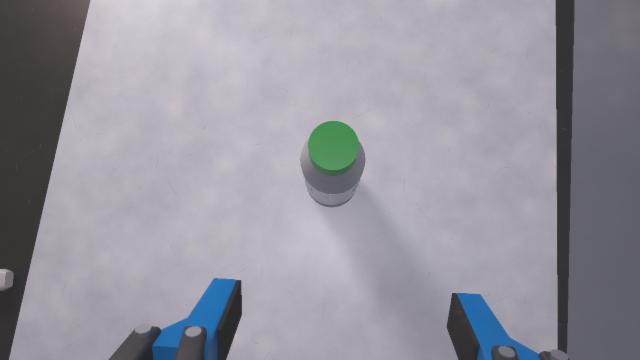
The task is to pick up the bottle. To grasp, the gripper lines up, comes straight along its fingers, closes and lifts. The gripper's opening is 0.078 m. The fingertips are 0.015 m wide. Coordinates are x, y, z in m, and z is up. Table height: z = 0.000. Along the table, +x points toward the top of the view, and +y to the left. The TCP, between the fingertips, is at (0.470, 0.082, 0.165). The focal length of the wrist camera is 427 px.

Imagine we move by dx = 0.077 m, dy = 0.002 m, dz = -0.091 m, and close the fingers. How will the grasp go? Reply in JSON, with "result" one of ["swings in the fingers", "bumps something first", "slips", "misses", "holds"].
{"result": "holds"}

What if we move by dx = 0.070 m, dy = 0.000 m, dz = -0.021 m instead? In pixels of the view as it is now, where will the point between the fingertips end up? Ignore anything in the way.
(341, 141)

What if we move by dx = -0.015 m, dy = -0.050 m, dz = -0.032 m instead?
(456, 331)
